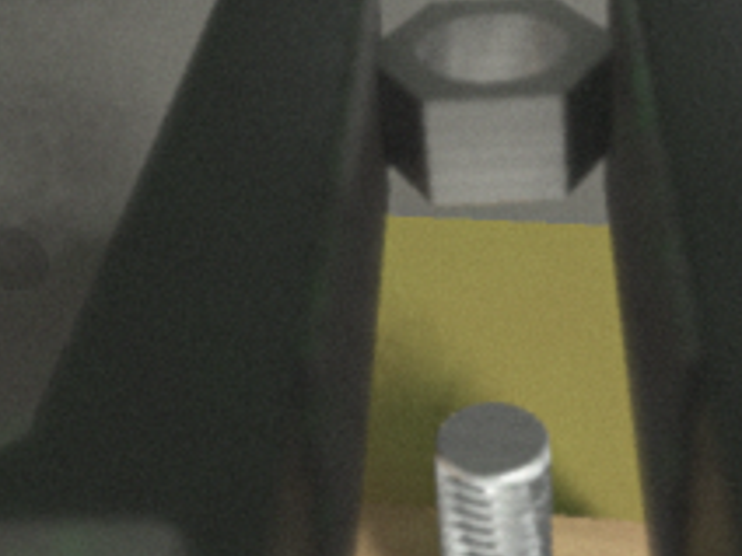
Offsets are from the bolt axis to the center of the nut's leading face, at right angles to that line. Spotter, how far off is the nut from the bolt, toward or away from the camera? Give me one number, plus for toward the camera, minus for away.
+1.3 mm
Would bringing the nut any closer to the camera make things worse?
Yes
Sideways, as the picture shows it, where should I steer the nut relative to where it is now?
Further left
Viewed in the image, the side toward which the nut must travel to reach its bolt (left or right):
Left
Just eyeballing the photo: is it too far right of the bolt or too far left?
It's too far right.
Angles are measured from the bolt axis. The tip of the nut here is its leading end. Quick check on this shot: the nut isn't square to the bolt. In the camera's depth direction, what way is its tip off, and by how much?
Toward the camera, 3°
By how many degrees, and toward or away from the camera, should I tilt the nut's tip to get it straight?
3 degrees, away from the camera.
